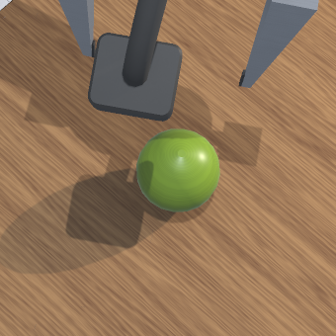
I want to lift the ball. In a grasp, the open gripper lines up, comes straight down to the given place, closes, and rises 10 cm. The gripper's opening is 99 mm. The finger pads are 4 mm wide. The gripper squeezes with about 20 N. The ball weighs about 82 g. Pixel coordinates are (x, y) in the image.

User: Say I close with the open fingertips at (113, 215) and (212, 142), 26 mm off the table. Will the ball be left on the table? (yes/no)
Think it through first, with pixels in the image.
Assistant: Way in: clear.
The fingers overlap it by 38 mm from their tips.
Width at the pads: 63 mm
Once gripped, the pads press on it head-on.
Weight: about 82 g
Center of mass: (178, 170), 3 mm horizontally from the middle of where it's gripped
The pads can hold that.
Answer: no
